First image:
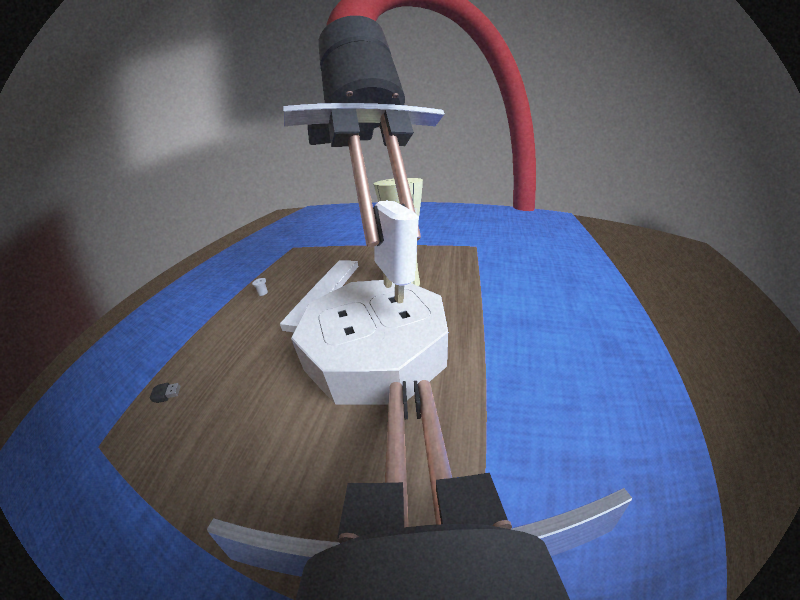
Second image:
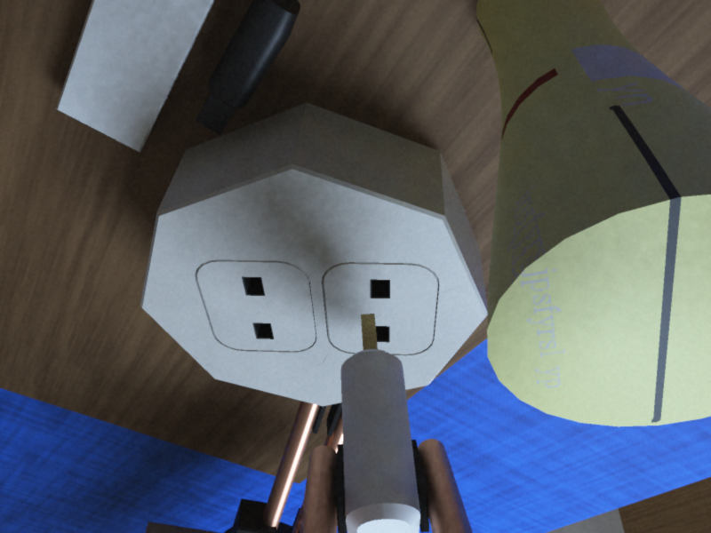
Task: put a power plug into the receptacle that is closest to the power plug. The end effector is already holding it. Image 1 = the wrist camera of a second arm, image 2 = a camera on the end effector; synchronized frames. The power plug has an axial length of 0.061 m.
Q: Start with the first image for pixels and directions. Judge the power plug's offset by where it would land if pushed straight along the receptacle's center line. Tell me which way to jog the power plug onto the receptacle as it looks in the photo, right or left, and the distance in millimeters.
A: Right, 3.0 millimeters

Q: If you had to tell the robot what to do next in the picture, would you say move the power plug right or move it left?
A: I'd say move it right.

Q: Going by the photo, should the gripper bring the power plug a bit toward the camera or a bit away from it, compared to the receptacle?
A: A bit away from the camera, 0.8 mm.

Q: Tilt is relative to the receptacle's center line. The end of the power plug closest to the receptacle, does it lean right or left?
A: It leans left.
